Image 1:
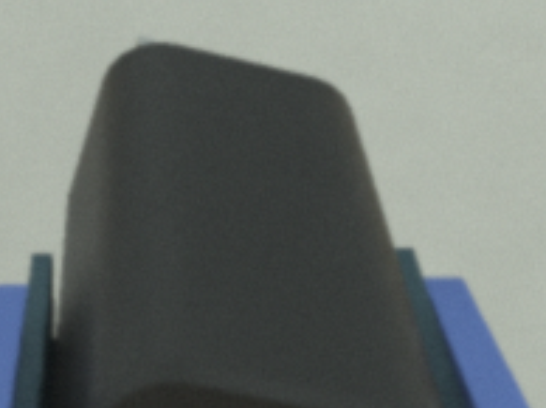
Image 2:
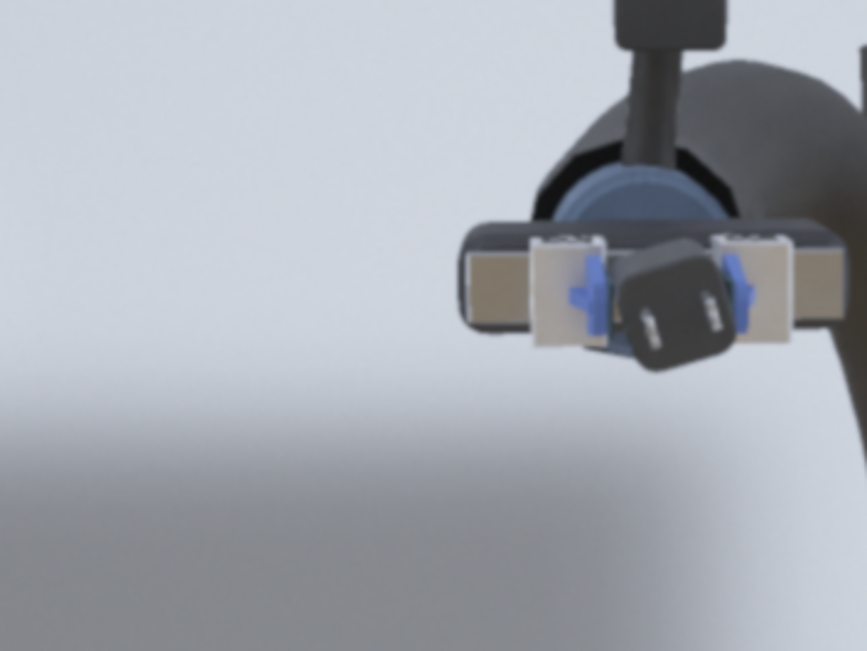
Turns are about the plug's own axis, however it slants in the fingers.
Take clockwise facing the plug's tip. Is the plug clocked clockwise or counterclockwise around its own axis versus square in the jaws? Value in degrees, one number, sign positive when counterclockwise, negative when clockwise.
16

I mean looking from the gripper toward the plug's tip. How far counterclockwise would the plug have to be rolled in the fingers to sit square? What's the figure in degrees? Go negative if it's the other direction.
16

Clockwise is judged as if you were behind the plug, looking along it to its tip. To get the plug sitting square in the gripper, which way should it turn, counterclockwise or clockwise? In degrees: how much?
16 degrees counterclockwise

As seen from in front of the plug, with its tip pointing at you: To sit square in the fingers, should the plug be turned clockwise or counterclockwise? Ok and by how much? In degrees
16 degrees clockwise
